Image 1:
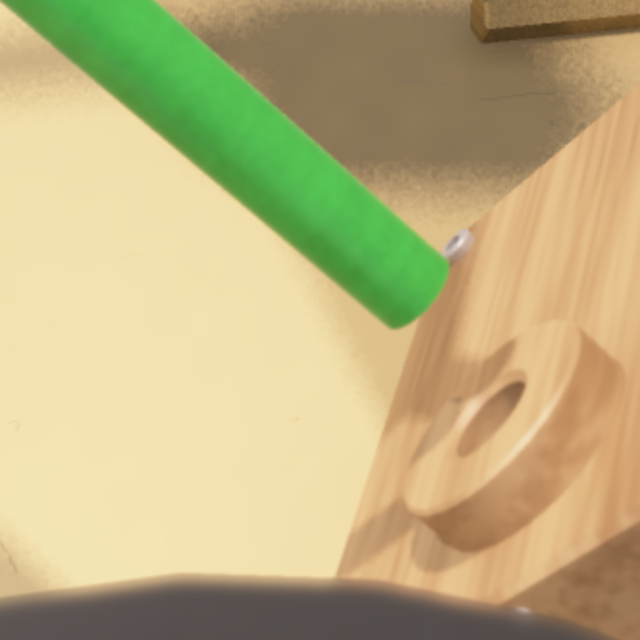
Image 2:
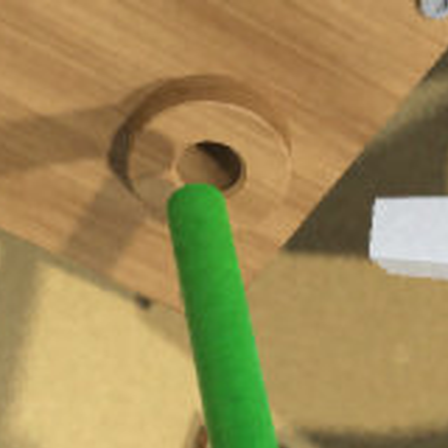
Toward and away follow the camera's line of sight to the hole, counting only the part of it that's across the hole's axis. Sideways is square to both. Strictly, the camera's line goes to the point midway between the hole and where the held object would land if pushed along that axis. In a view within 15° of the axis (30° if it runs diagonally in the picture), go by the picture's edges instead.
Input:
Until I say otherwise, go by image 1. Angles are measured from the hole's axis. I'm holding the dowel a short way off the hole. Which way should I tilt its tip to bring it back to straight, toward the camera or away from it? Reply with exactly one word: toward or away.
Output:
toward

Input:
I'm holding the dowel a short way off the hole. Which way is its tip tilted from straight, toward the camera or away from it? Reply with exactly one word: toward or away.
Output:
away

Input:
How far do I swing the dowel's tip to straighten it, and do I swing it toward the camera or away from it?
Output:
9°, toward the camera

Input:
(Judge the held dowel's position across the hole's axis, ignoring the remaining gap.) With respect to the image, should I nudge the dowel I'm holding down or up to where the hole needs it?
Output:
down

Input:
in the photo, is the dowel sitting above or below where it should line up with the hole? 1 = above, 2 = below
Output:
1
